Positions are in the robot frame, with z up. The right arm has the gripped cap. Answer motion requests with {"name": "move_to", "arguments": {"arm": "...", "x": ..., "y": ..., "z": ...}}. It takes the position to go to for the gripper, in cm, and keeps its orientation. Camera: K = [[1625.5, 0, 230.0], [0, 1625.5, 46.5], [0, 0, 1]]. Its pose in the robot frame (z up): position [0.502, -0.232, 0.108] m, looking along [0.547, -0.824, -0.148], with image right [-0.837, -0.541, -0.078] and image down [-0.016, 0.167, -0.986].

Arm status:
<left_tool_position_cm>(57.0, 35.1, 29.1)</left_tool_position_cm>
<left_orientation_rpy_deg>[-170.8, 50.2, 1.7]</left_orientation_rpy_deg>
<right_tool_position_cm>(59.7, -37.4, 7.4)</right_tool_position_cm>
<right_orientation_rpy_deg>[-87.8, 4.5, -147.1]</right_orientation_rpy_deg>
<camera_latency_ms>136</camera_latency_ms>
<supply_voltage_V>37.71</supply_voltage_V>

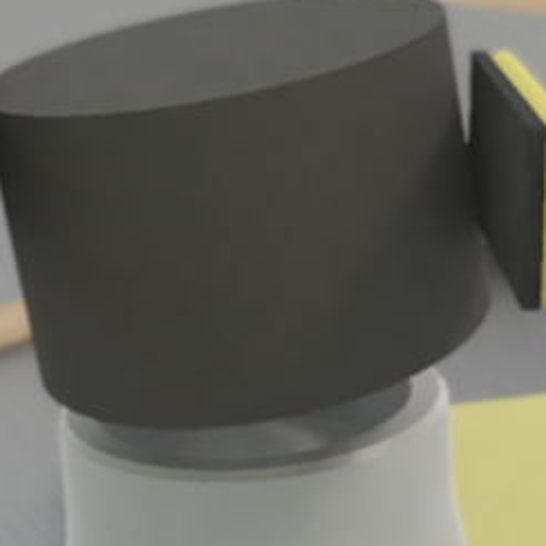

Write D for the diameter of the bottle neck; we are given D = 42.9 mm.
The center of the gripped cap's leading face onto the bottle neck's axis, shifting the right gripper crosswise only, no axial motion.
{"name": "move_to", "arguments": {"arm": "right", "x": 60.0, "y": -37.5, "z": 7.4}}
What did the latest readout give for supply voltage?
37.71 V
